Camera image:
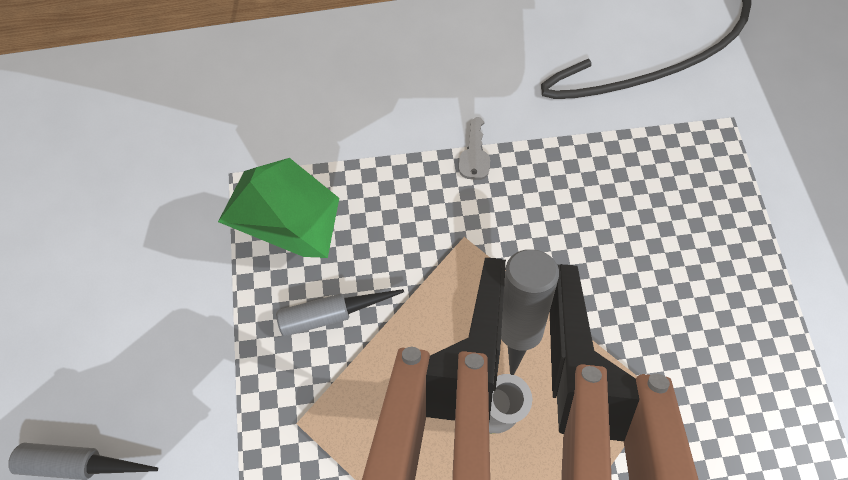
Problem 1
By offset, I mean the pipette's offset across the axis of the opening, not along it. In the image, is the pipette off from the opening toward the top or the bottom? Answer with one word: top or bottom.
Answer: top
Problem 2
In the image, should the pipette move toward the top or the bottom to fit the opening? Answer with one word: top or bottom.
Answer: bottom
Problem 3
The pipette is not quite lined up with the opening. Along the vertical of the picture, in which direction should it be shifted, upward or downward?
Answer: Downward
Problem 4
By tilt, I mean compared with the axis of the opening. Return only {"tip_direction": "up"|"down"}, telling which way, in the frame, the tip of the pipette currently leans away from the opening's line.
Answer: {"tip_direction": "down"}
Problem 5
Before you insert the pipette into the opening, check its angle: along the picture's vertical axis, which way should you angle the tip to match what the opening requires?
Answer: Up
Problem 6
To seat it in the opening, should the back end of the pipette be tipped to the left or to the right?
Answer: right
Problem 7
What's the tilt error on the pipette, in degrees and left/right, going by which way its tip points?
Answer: 3.6° right
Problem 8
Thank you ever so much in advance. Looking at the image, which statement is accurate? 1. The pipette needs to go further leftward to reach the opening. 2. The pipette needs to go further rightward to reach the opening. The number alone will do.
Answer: 1
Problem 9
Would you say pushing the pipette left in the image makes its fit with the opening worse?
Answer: No
